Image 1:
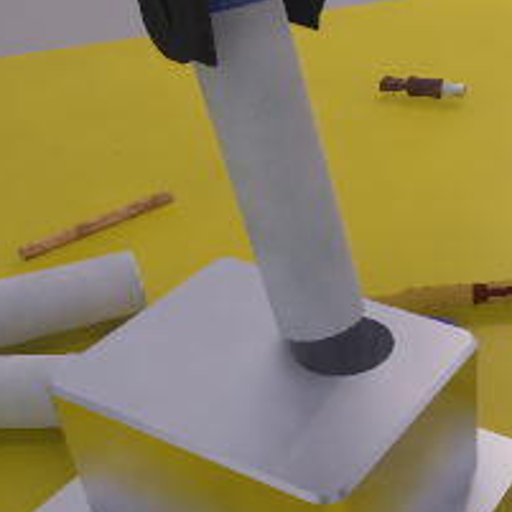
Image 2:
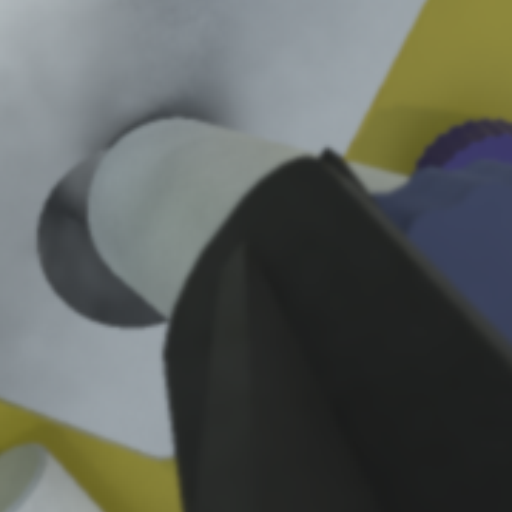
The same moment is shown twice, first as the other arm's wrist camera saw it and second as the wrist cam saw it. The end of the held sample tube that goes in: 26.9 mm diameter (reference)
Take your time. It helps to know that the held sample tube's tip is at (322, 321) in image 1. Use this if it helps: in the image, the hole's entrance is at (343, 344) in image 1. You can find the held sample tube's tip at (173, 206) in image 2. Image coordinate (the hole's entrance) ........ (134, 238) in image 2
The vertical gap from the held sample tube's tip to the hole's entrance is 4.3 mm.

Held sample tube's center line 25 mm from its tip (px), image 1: (300, 246)
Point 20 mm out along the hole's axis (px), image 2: (147, 289)
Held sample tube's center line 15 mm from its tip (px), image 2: (201, 221)
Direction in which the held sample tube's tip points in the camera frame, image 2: [-0.16, -0.11, 0.98]
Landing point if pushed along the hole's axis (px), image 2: (169, 197)
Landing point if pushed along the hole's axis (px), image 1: (324, 333)
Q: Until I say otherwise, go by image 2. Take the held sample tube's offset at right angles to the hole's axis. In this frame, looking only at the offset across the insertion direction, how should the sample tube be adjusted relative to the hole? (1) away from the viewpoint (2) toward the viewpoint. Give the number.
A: 1
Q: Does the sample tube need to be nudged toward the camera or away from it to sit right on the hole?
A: Away from it
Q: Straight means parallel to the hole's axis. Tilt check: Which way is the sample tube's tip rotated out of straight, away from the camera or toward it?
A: The tip is rotated 8.5° away from the camera.
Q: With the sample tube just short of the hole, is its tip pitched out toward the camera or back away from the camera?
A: Back away from the camera
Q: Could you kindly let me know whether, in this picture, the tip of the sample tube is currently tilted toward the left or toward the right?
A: The tip is tilted toward the left.
